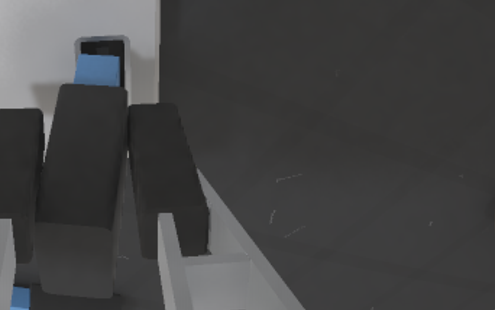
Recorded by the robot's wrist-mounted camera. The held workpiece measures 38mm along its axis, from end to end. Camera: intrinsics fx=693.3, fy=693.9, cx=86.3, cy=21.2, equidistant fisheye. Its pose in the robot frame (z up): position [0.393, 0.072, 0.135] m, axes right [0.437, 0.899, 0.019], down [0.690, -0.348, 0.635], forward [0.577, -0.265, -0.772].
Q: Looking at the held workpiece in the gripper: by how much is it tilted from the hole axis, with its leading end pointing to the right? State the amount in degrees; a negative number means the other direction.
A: 8

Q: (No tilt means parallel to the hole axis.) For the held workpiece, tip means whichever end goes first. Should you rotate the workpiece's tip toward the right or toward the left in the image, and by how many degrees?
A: Toward the left, 8°

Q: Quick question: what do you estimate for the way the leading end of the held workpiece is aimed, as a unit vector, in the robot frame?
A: [0.05, 0.13, -0.99]

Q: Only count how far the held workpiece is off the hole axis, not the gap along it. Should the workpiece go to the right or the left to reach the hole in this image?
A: The right

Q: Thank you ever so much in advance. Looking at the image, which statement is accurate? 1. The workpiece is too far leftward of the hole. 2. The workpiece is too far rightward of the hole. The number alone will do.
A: 1

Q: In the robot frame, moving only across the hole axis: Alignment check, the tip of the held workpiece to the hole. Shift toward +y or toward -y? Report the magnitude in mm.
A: +y, 0.7 mm

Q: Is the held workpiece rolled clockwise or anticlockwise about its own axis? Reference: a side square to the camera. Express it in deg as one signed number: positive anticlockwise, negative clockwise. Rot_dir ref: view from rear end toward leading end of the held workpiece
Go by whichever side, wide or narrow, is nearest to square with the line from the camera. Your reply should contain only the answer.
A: 7

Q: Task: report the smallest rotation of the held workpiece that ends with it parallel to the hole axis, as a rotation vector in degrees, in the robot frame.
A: [-7, 3, 0]

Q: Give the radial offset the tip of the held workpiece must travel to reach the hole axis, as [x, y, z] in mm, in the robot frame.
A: [0.6, 0.7, 0.0]

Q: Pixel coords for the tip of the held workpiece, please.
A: (100,93)

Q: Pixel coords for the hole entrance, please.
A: (104,81)

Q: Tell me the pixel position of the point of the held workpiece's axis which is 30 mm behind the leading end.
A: (80,221)

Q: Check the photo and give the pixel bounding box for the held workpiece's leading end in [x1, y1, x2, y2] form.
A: [78, 53, 120, 129]

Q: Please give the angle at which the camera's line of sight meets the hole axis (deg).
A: 44°

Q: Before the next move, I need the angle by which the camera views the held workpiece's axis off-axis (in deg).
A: 46°

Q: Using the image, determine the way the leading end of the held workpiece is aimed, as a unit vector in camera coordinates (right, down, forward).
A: [0.12, -0.64, 0.76]

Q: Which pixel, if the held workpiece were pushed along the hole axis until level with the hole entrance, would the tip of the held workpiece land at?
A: (99,80)

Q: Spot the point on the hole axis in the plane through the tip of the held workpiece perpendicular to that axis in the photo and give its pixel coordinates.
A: (104,94)
